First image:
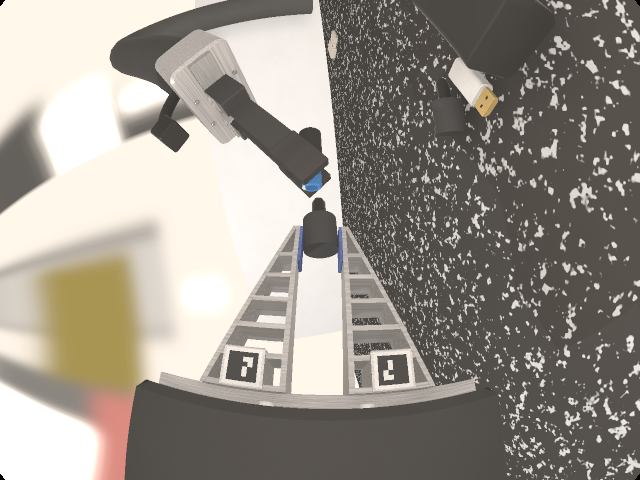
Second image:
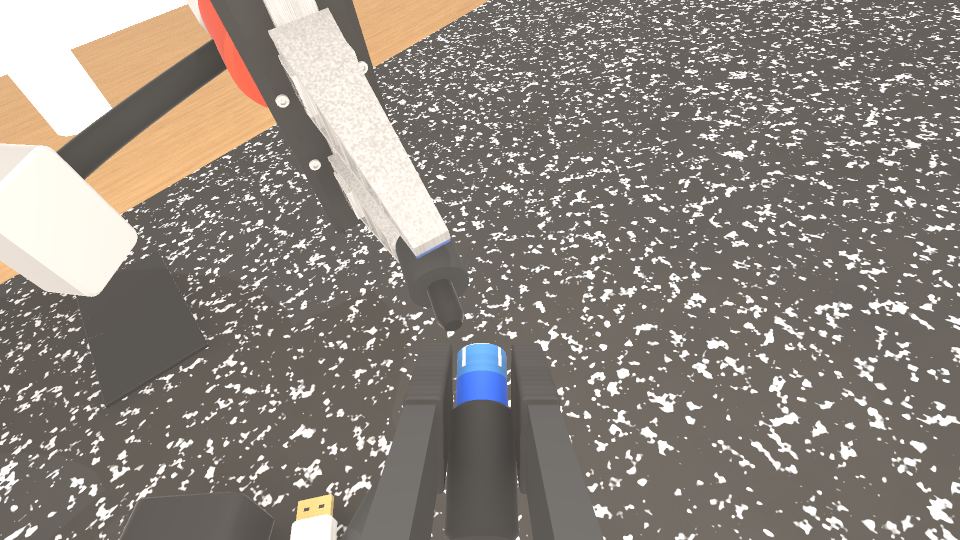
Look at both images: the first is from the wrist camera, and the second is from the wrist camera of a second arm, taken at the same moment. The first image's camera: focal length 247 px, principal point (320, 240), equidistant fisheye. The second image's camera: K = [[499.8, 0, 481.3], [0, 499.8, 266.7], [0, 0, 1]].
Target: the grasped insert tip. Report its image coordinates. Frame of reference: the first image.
(318, 200)
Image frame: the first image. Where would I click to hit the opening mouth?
(312, 187)
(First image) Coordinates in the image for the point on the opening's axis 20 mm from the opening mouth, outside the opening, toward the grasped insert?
(313, 216)
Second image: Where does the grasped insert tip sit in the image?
(453, 325)
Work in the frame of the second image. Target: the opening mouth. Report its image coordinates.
(481, 354)
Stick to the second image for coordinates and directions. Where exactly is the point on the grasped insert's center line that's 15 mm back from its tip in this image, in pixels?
(439, 288)
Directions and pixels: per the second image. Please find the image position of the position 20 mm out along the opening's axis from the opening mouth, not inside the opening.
(481, 295)
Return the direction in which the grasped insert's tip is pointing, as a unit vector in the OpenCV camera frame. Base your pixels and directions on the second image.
[0.32, 0.72, -0.62]
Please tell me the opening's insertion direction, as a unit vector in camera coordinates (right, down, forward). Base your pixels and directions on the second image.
[0.00, 0.78, -0.62]
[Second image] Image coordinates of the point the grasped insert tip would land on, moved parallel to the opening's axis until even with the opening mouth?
(451, 362)
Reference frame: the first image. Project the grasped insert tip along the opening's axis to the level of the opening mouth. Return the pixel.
(317, 182)
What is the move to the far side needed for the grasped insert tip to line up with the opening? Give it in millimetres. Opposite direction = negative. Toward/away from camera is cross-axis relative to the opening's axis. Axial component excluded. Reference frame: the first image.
8.8
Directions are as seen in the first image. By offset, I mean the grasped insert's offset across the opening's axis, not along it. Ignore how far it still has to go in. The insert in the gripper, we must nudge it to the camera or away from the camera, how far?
Away from the camera, 8.8 mm.
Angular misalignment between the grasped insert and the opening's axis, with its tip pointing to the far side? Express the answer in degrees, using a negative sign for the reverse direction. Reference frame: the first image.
19
